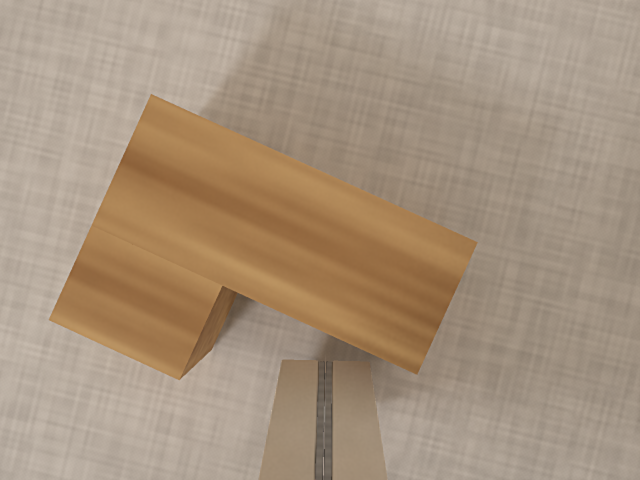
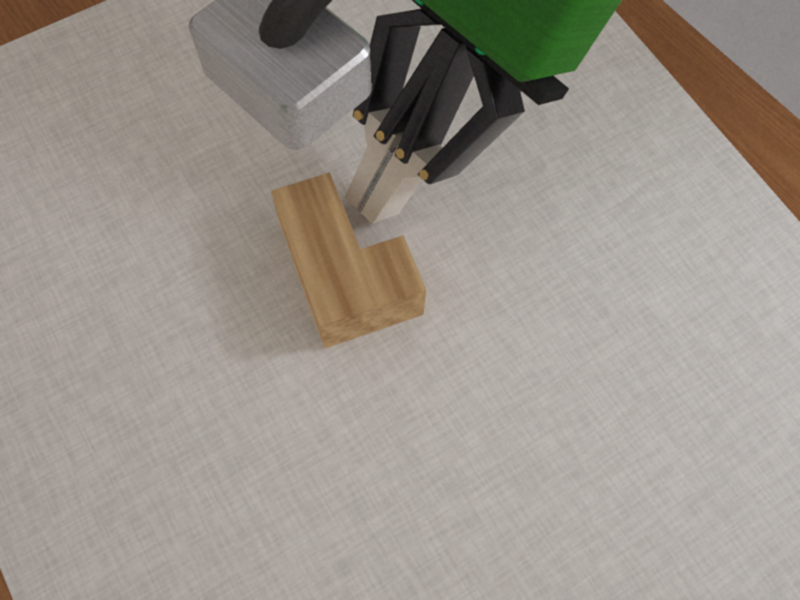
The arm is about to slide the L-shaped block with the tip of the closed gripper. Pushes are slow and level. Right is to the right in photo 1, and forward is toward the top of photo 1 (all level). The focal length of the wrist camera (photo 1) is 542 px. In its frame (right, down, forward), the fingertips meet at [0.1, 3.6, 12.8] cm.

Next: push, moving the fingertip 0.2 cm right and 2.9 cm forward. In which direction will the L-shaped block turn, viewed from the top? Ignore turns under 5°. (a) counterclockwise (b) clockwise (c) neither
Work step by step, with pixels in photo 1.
The push goes from [324, 392] to [331, 268].
In photo 1, it goes mostly up.
The center of mass is at [259, 248].
The push's line passes right of the center of mass.
Pushing up, right of the center of mass, turns it counterclockwise.
Answer: a
